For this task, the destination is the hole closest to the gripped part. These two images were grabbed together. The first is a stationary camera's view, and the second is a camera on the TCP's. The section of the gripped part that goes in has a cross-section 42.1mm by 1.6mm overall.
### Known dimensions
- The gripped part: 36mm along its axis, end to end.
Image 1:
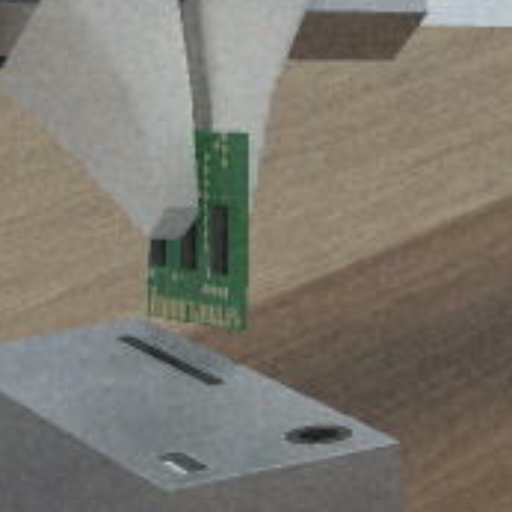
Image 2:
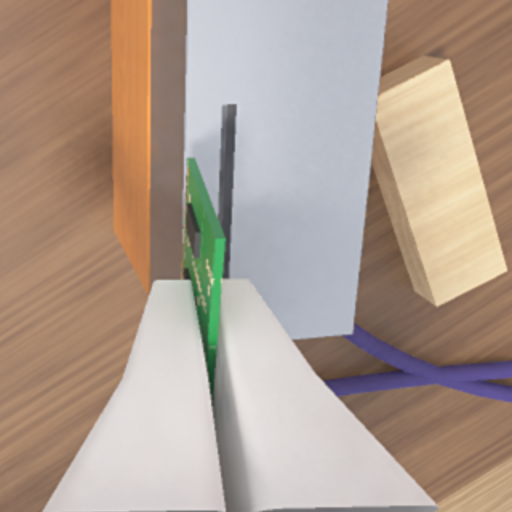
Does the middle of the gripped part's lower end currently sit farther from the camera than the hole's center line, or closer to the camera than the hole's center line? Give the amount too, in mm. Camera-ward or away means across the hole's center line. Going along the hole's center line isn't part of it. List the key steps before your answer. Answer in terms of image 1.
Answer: Image 1: leading end at (196, 323), hole at (168, 359)
Image 2: leading end at (186, 251), hole at (225, 206)
Let g be the gap along the axis, d the offset away from image 1's camera, and s the offset to the right in image 1
s ≈ 5.5 mm
In image 1 it looks 6.4 mm out along the axis: 0.97 g + 0.25 d = 6.4
In image 2 it looks 12.5 mm across the axis (down is positive): 0.93 d + 0.36 s = 12.5
Solving: g = 3.7 mm, d = 11.3 mm
Answer: 11.3 mm farther
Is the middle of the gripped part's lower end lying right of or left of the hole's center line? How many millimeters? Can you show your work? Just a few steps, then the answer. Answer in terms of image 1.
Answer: Leading end at (196, 323), hole at (168, 359)
Gap along the axis ≈ 3.7 mm
Pushed straight in, it lands at (197, 342)
Its miss has a component of 29.9 px right
Scale that way ≈ 5.4 px/mm
Offset = 29.9 / 5.4 = 5.5 mm
Answer: 5.5 mm right
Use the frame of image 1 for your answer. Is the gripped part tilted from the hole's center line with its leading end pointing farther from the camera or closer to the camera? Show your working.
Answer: If it were straight, the gripped part would be seen about 76° from end-on
It's seen about 86° from end-on
Its rear end leans 86 - 76 = 10° farther from the camera, so its leading end points closer to the camera
Answer: closer
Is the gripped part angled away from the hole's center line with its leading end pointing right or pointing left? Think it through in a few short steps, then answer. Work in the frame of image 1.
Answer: Leading end at (196, 323)
30 mm back along its center line: (197, 162)
If it were straight, that would be at (184, 166)
The difference has a component of 13.8 px right
At about 5.37 px/mm, that's 13.8 / 5.37 = 2.6 mm
Its rear end leans asin(2.6 / 30) = 5° that way, so its leading end points left
Answer: left
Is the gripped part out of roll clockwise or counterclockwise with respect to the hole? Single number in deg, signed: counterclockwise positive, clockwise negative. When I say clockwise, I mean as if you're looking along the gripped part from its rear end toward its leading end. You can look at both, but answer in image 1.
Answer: 0
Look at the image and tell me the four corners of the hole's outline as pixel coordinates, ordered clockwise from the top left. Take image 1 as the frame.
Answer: (115, 337), (130, 335), (226, 382), (210, 385)
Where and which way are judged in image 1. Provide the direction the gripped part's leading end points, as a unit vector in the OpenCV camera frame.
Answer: [-0.01, 1.00, 0.00]
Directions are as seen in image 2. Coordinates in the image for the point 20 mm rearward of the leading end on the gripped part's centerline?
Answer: (198, 301)
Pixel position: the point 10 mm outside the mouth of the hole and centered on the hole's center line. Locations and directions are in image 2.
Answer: (241, 220)
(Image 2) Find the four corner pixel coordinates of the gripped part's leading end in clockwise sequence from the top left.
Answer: (186, 158), (194, 158), (185, 333), (178, 334)
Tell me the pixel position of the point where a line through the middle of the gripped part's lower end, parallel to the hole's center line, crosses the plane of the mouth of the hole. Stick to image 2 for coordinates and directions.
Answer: (181, 245)
